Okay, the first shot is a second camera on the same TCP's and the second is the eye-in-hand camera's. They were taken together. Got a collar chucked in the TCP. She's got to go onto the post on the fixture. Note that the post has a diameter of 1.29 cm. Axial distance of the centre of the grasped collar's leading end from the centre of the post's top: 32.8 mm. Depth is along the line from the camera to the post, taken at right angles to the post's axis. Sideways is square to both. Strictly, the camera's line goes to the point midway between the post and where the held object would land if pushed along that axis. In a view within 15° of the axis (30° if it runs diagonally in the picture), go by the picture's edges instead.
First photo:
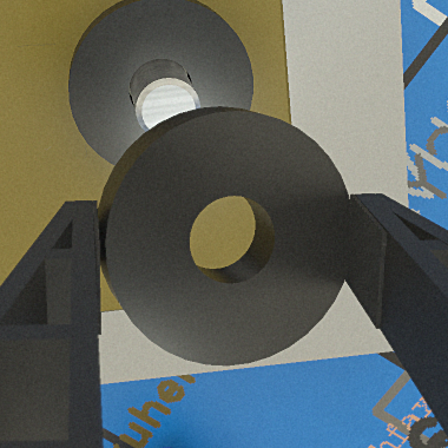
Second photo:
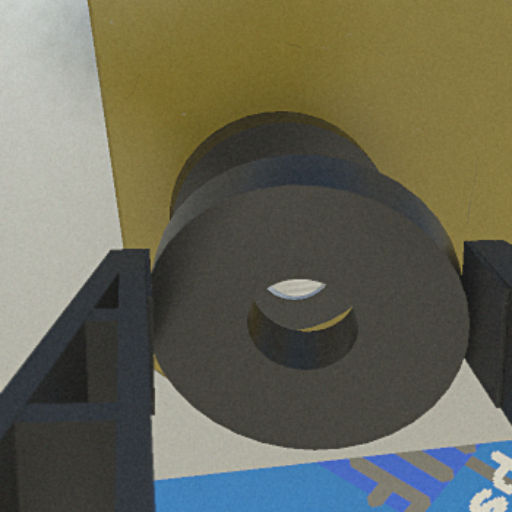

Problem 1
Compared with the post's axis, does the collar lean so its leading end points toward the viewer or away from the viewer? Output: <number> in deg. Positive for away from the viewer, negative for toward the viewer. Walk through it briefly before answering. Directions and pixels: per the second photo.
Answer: Leading end at (303, 288)
10 mm back along its center line: (302, 333)
If it were straight, that would be at (316, 321)
The difference has a component of 7.6 px away from the viewer
At about 7.38 px/mm, that's 7.6 / 7.38 = 1.0 mm
Its tail end leans asin(1.0 / 10) = 6° that way, so its leading end points toward the viewer
Final answer: -6
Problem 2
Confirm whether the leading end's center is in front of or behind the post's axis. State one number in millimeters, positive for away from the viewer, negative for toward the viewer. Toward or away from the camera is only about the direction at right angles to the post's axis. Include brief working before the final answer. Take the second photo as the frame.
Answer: The second photo: leading end at (303, 288), post at (297, 266)
The first photo: leading end at (215, 227), post at (168, 110)
Let g be the gap along the axis, d the offset away from the second photo's camera, and s the offset to the right in the second photo
s ≈ -0.3 mm
In the second photo it looks 3.0 mm out along the axis: 0.41 g + 0.91 d = 3.0
In the first photo it looks 20.6 mm out along the axis: 0.29 g - 0.96 d + 0.02 s = 20.6
Solving: g = 32.9 mm, d = -11.5 mm
Final answer: -11.5
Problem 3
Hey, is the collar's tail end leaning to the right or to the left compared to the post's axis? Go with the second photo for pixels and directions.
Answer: Left
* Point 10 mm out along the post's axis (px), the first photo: (174, 125)
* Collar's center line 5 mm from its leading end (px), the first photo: (225, 234)
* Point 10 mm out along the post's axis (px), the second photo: (306, 291)
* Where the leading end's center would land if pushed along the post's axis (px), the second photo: (271, 205)
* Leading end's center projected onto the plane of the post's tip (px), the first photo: (190, 161)
